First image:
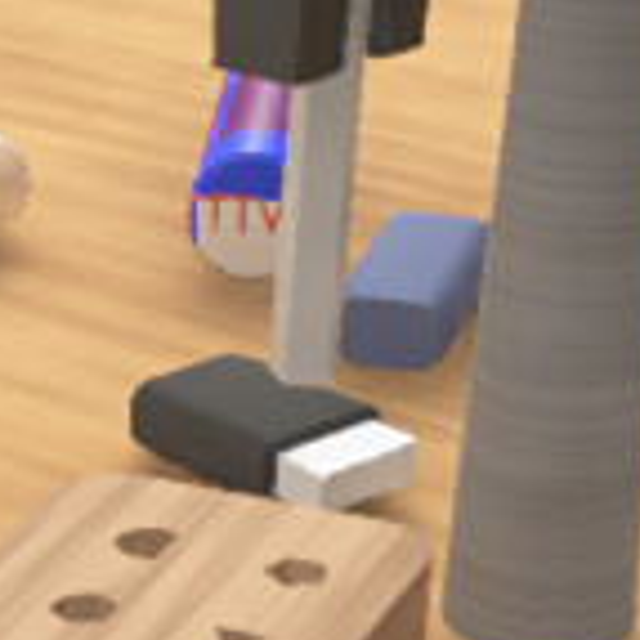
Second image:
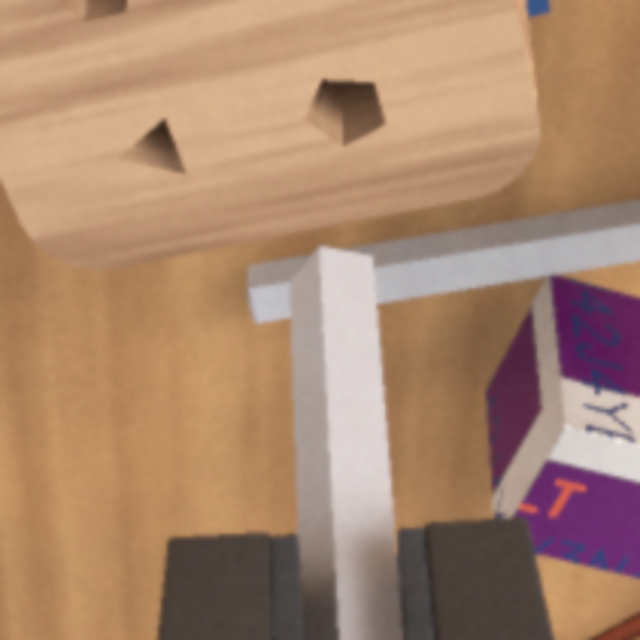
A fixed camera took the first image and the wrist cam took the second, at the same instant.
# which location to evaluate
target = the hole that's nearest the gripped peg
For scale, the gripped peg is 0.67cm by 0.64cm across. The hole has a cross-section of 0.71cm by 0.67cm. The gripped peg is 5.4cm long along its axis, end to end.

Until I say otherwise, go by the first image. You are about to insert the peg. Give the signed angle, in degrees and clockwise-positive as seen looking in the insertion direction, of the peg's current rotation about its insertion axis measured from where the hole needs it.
+12°
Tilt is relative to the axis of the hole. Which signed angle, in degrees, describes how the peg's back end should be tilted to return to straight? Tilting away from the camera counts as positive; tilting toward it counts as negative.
-2°
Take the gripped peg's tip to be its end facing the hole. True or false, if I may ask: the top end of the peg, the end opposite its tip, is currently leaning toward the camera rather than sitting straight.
False
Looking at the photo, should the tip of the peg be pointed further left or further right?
It should be pointed further right.
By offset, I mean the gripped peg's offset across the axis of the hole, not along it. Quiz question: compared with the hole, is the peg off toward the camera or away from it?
Toward it
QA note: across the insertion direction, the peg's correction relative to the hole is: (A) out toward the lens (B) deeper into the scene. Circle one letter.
B
